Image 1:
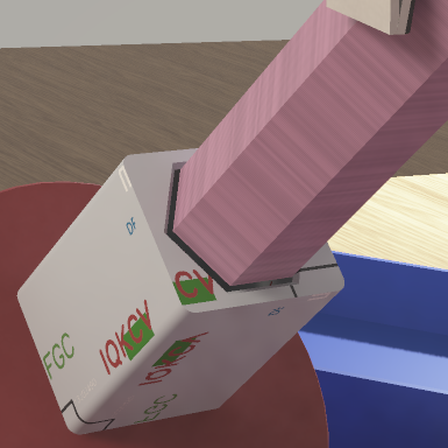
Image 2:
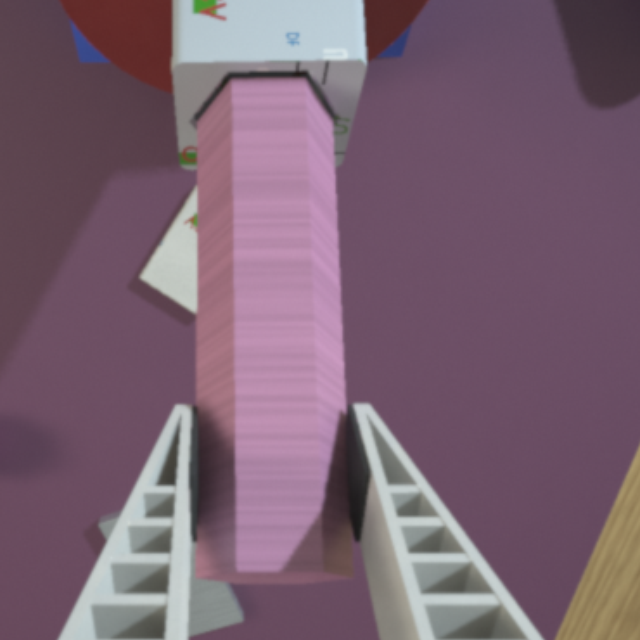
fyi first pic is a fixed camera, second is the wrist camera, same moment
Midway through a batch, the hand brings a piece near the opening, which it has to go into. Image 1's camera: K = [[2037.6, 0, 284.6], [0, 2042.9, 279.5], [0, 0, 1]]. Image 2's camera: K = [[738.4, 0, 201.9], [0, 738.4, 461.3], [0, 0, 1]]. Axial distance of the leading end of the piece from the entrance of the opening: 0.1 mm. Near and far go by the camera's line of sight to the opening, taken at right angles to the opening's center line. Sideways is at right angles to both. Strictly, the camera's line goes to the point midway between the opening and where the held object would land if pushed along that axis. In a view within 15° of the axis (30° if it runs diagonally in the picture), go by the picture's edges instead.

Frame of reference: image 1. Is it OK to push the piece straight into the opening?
Yes. It's lined up and straight, so slide it straight in.

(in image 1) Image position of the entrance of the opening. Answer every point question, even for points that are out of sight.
(235, 223)

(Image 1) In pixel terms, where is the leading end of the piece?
(236, 223)

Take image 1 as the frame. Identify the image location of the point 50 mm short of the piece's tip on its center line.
(382, 63)

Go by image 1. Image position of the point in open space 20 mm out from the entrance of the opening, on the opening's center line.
(290, 163)

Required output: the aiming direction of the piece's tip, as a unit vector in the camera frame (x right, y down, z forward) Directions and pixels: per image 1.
[-0.48, 0.49, 0.73]

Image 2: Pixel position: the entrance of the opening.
(264, 120)

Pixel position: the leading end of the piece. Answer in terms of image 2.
(264, 121)

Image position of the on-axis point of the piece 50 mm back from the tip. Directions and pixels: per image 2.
(269, 351)

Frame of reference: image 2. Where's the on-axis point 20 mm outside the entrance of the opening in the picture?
(266, 207)

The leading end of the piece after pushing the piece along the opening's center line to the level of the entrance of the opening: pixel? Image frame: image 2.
(264, 120)

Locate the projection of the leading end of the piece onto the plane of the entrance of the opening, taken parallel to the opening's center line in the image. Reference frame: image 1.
(235, 223)
